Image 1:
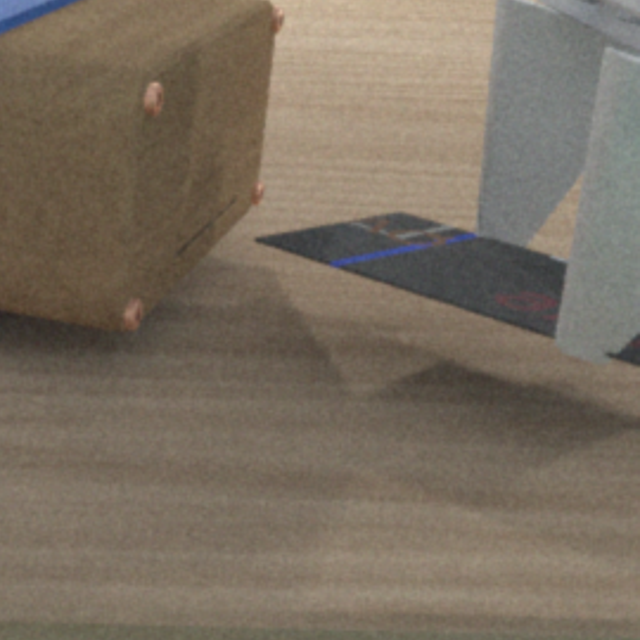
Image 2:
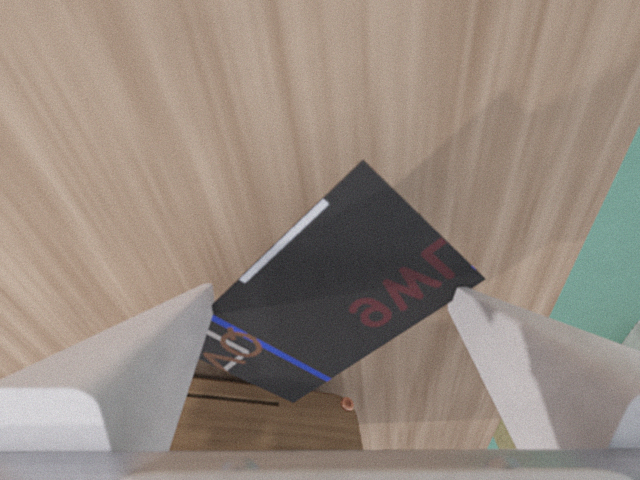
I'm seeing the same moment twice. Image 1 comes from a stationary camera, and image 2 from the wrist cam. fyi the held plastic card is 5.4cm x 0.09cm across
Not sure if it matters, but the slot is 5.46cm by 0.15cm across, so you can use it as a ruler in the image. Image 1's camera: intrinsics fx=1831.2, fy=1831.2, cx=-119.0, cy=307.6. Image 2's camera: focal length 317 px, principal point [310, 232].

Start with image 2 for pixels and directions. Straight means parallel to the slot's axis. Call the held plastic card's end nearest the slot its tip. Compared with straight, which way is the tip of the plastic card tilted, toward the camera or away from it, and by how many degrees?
Toward the camera, 5°

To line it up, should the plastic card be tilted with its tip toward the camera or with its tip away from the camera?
Tilt it 5° with its tip away from the camera.

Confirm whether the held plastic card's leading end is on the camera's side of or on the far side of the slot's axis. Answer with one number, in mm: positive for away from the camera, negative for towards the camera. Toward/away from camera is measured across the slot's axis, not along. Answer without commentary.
-5.3

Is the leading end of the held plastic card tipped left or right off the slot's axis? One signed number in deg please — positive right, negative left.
-24

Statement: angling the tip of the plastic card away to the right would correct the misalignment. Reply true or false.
true

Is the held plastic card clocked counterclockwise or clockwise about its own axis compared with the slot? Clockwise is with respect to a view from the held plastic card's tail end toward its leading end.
clockwise

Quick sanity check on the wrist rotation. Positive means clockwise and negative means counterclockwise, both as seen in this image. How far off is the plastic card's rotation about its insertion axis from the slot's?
3°
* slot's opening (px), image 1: [207, 227]
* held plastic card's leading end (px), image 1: [329, 225]
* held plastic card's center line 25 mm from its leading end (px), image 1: [428, 256]
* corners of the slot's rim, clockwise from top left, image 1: [176, 254], [236, 197], [235, 203], [175, 260]
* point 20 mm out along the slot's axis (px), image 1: [295, 241]
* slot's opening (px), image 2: [216, 397]
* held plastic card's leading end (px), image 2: [237, 376]
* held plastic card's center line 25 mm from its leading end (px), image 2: [281, 342]
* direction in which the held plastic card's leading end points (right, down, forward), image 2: [-0.68, 0.63, 0.38]
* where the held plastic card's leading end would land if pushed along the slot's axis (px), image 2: [224, 412]
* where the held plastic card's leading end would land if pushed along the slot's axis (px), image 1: [205, 206]

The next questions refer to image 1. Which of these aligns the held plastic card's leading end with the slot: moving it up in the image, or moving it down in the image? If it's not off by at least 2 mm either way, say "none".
down

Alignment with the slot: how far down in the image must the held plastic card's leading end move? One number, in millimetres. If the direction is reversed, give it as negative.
4.7
